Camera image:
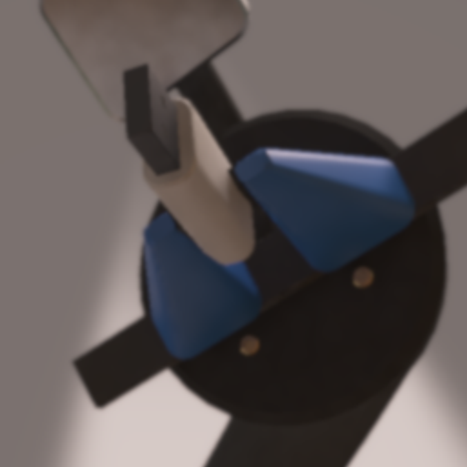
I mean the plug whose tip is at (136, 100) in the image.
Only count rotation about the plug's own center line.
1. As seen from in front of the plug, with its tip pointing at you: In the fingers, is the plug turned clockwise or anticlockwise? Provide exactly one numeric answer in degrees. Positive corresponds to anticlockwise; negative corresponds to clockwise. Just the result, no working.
-20
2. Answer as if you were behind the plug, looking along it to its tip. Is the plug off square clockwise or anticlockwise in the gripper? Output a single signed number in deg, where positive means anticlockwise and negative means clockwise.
20
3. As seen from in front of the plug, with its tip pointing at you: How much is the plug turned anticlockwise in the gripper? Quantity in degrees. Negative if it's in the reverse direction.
-20
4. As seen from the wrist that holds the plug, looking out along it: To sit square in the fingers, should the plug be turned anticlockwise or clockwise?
clockwise
